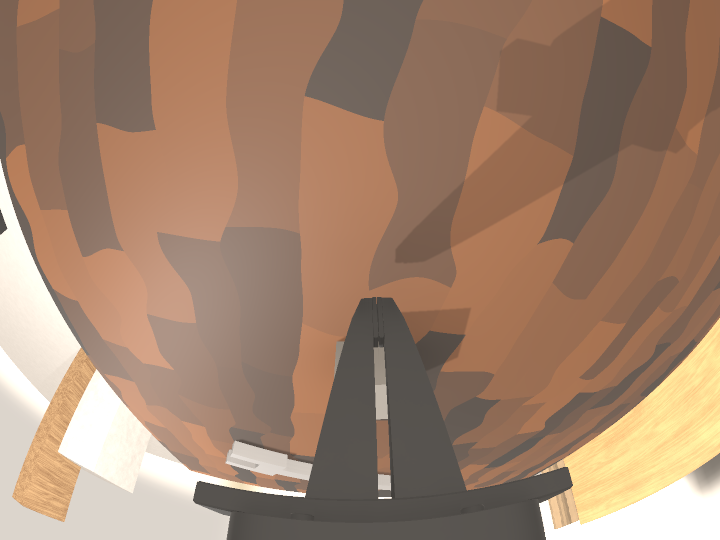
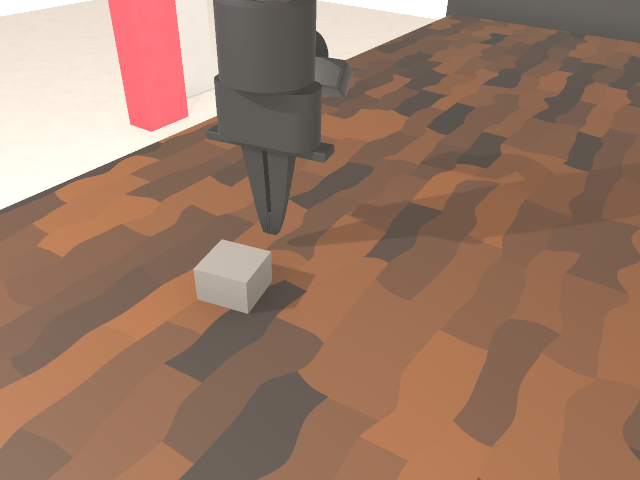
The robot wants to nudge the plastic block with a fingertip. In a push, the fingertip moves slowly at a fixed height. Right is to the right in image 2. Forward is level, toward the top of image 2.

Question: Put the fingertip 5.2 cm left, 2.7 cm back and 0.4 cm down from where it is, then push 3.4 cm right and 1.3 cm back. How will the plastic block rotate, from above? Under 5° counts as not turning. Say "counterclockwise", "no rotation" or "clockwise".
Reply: clockwise
